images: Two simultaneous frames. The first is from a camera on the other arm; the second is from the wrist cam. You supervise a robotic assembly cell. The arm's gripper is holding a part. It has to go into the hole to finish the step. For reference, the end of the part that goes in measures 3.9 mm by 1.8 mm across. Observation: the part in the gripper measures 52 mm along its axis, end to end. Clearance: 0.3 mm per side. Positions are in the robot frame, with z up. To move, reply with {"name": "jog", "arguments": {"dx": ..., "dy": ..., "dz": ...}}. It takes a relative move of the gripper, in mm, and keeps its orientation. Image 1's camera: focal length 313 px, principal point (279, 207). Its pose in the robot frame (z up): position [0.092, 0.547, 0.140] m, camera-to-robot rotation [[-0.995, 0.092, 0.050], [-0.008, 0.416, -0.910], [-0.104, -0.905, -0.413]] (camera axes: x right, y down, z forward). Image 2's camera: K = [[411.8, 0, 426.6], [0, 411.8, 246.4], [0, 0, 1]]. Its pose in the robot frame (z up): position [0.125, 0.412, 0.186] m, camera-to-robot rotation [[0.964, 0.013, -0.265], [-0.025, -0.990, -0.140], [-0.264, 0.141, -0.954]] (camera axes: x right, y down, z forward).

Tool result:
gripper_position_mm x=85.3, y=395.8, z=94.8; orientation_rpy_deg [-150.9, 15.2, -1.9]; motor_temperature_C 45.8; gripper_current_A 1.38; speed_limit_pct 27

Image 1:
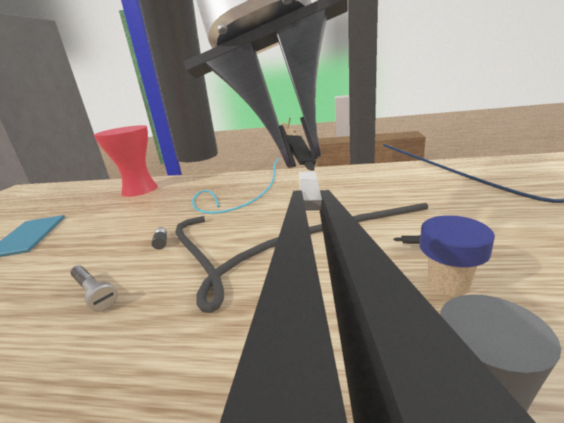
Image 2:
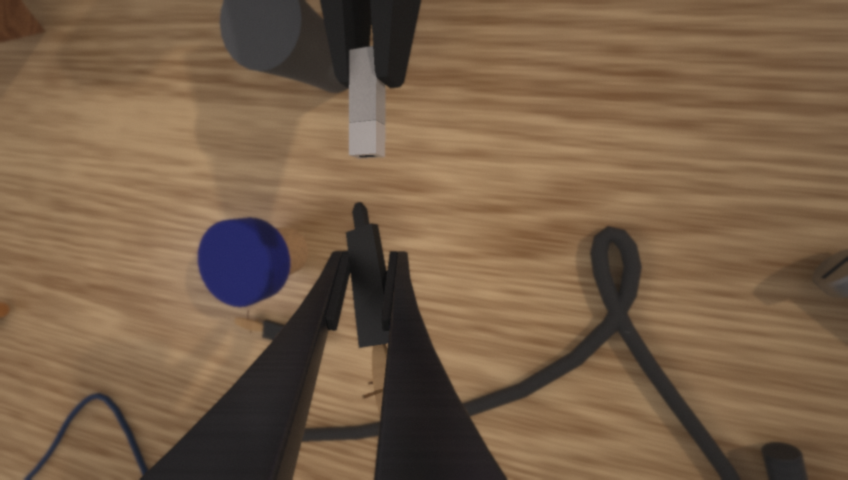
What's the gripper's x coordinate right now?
85.3
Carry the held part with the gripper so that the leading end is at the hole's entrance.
{"name": "jog", "arguments": {"dx": 3.3, "dy": 10.8, "dz": 0.7}}
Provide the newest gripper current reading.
1.38 A
